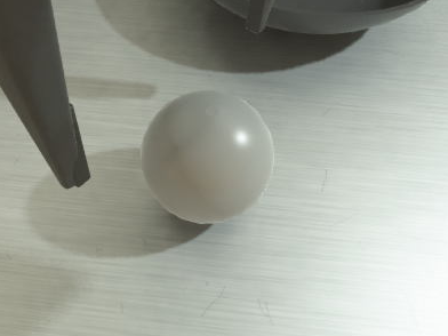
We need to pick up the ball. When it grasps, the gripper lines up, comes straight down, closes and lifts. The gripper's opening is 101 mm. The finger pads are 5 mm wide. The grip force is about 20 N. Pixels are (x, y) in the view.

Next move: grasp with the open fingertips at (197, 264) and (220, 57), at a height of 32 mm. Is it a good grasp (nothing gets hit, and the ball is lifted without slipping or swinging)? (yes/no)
yes
